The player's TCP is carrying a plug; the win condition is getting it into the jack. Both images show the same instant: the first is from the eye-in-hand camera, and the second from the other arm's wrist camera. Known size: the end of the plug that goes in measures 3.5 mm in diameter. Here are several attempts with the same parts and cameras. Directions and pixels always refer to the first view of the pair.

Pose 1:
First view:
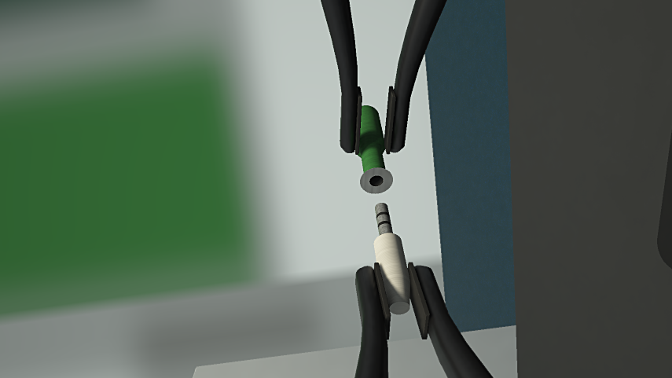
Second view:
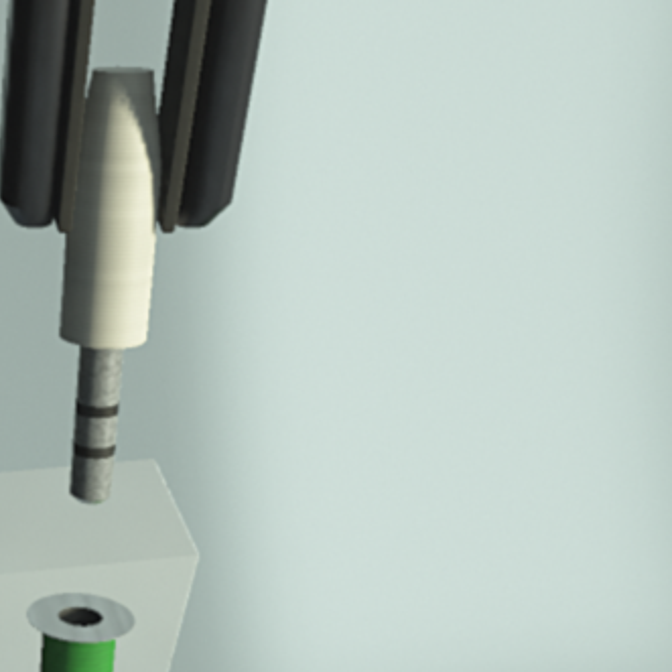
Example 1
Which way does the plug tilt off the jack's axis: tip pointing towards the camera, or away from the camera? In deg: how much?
0°

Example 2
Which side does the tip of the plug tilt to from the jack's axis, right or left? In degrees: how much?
0°

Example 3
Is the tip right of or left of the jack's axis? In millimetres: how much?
0 mm

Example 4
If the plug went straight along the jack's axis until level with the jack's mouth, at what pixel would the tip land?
(376, 180)

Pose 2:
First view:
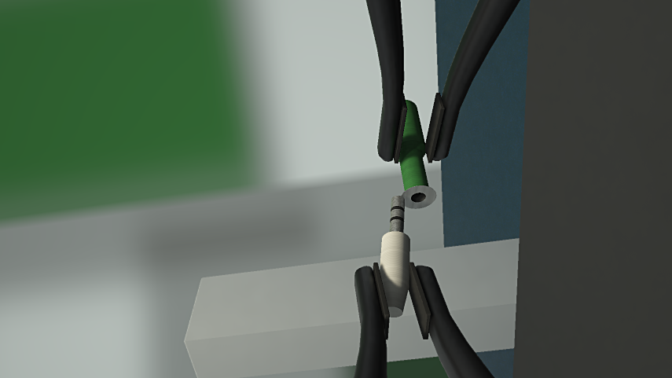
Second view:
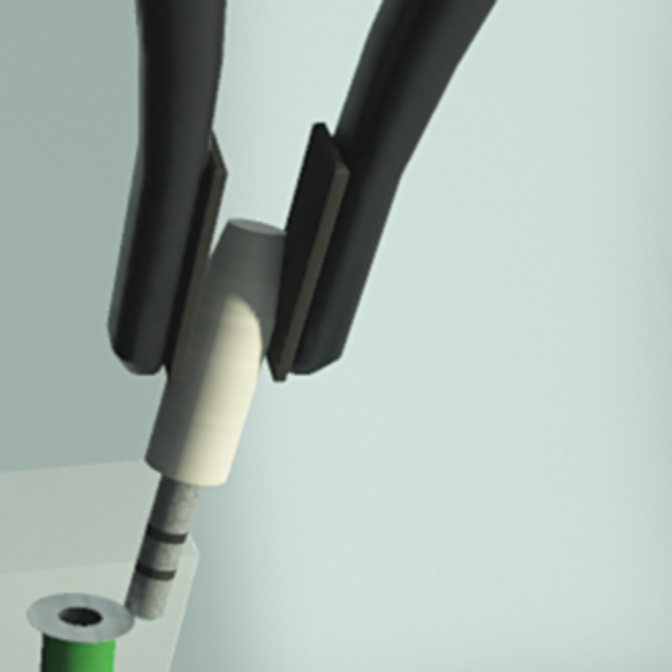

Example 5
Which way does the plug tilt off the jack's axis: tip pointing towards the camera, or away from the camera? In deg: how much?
away, 4°

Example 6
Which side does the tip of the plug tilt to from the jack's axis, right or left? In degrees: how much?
right, 9°

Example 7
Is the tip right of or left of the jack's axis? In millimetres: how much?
left, 5 mm

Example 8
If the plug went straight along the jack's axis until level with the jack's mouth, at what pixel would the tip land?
(398, 197)

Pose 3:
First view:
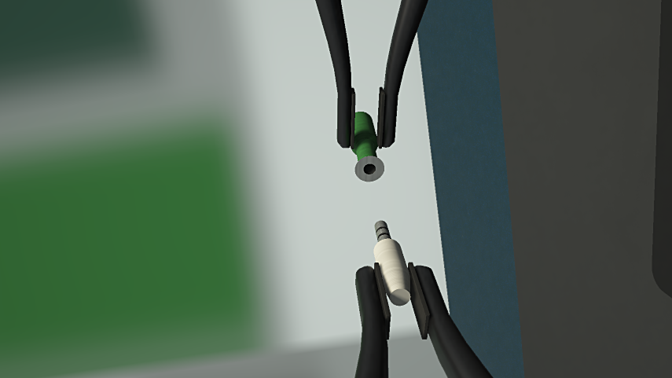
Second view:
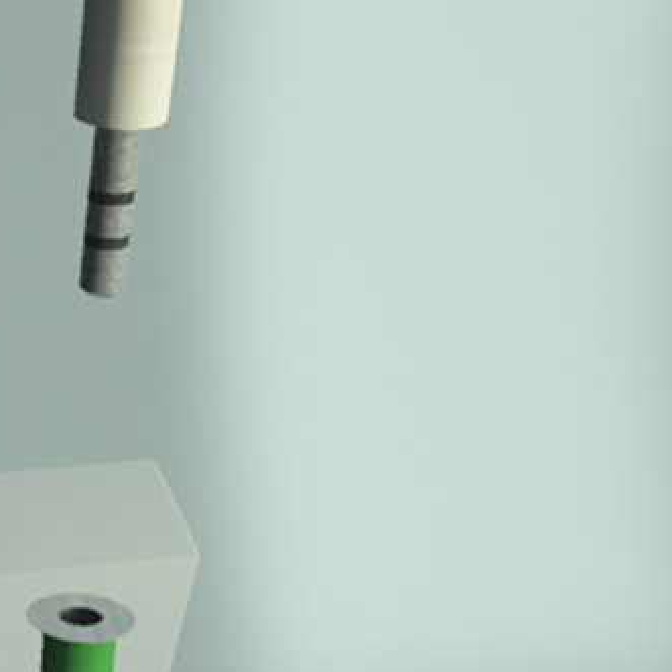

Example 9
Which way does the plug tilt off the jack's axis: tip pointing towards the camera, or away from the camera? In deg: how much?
away, 8°

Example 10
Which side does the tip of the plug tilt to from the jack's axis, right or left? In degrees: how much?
left, 2°

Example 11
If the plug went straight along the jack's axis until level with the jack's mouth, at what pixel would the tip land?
(369, 173)

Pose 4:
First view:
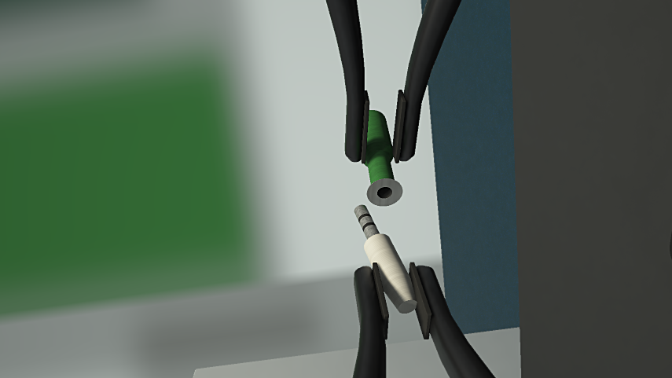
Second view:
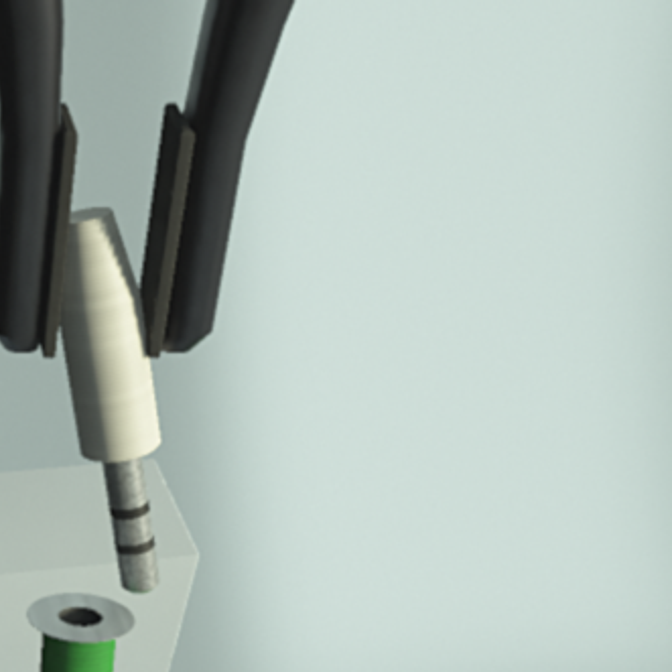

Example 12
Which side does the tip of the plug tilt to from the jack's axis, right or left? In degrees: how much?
left, 13°

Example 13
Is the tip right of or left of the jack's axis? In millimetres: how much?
left, 7 mm

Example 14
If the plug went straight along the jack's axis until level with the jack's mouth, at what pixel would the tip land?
(359, 207)

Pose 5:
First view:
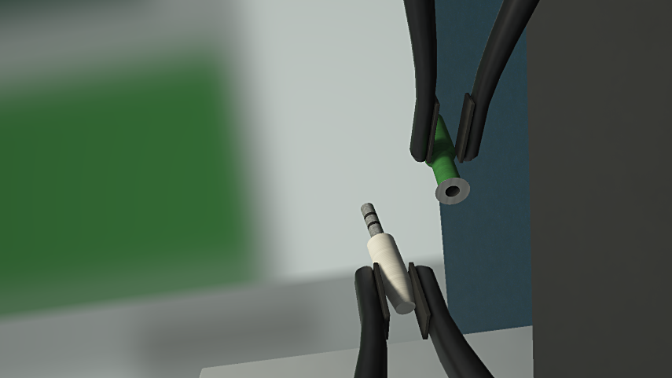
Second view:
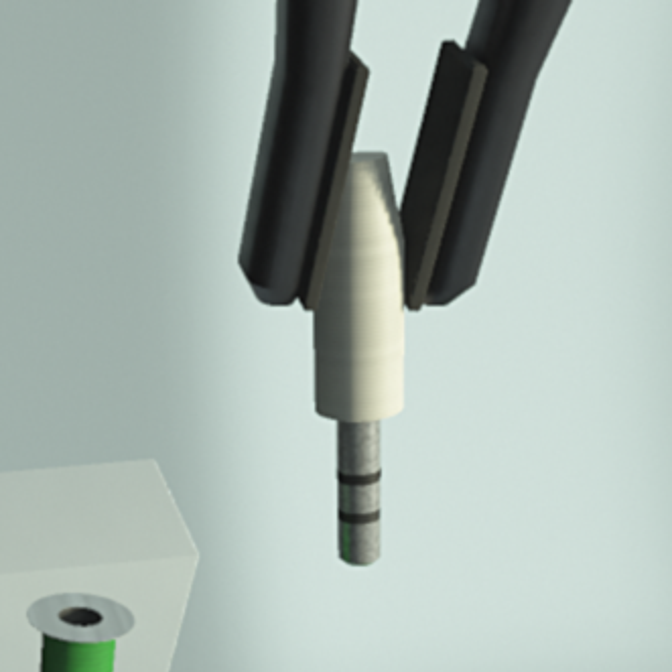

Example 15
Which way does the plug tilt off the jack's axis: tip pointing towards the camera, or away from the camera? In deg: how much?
towards, 3°

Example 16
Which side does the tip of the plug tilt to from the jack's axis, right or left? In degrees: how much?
left, 8°

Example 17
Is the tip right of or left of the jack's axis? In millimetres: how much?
left, 23 mm

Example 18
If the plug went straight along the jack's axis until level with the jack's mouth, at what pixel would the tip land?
(364, 194)

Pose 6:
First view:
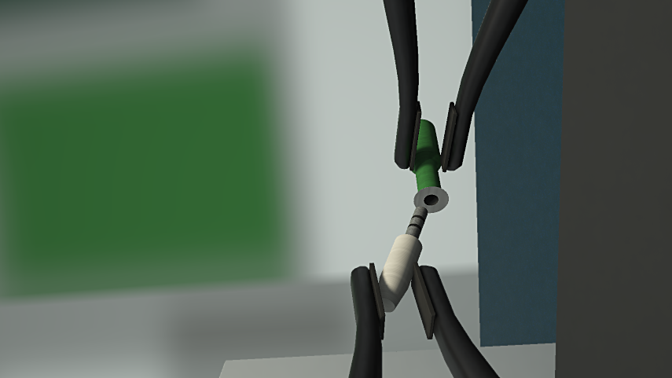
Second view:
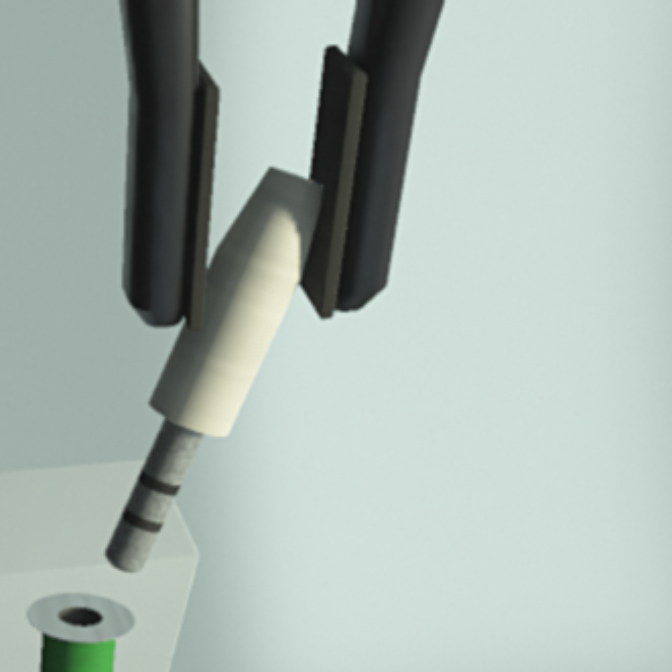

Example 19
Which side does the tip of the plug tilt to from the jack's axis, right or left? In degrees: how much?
right, 18°

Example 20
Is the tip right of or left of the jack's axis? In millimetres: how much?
left, 3 mm

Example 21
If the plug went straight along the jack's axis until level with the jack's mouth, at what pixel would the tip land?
(420, 197)
